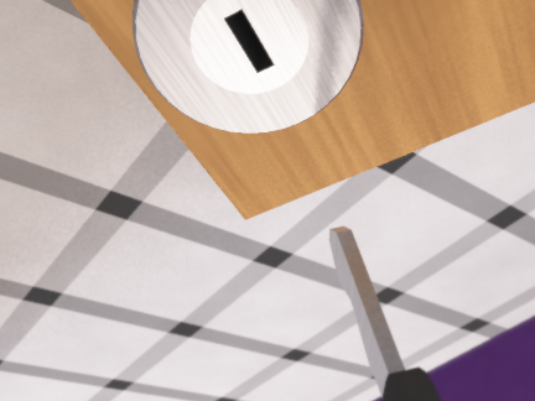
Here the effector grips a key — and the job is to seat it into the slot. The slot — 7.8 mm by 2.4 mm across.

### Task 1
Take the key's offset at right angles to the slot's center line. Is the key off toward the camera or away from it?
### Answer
away
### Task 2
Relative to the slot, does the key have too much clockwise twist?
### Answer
Yes.
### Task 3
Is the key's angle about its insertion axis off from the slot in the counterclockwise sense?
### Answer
No.
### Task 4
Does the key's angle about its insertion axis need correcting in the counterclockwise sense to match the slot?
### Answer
Yes.
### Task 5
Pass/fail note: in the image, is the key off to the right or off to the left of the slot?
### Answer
Off to the right
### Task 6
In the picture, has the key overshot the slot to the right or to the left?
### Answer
It has overshot to the right.
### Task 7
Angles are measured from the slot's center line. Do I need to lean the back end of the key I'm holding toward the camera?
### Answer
Yes.
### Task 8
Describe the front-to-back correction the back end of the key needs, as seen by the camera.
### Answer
Leaning toward the camera
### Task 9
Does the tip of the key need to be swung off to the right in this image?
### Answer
Yes.
